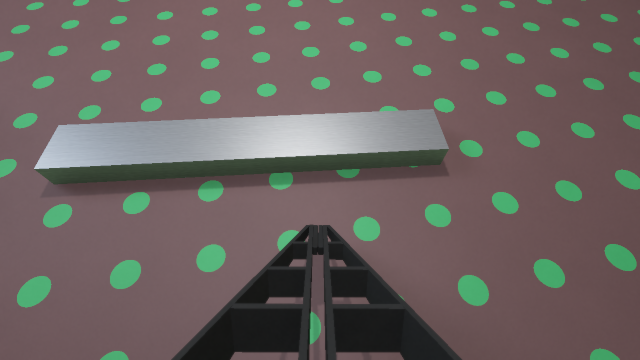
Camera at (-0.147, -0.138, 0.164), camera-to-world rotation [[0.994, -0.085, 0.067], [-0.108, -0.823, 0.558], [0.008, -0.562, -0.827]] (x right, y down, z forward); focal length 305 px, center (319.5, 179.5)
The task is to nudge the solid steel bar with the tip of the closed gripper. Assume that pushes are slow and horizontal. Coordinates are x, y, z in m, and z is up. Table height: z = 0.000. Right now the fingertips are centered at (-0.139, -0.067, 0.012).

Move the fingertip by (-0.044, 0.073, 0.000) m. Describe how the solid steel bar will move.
It slides along with almost no turn.

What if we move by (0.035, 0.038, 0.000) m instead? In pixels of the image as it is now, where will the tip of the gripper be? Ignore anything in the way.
(367, 167)

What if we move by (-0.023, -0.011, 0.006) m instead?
(275, 248)

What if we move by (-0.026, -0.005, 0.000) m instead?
(270, 241)
